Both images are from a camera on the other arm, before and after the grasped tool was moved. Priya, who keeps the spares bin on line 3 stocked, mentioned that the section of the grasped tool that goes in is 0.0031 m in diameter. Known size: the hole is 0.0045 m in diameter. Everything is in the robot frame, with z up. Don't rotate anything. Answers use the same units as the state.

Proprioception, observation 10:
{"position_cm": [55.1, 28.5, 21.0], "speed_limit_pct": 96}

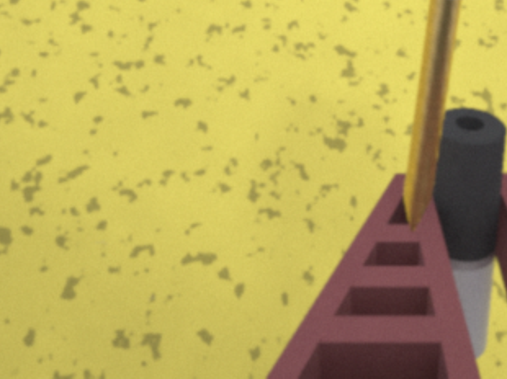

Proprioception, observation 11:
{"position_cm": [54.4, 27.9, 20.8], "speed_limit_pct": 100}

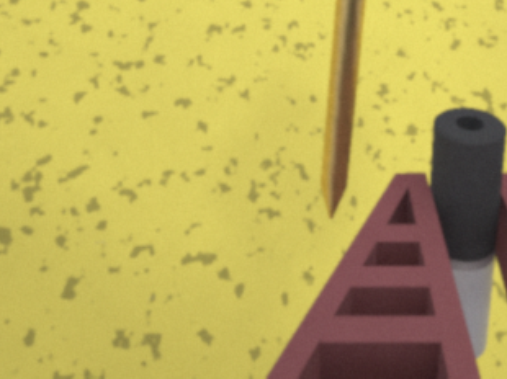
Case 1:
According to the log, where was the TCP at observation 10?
[55.1, 28.5, 21.0]
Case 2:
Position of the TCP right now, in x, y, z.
[54.4, 27.9, 20.8]
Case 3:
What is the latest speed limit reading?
100%
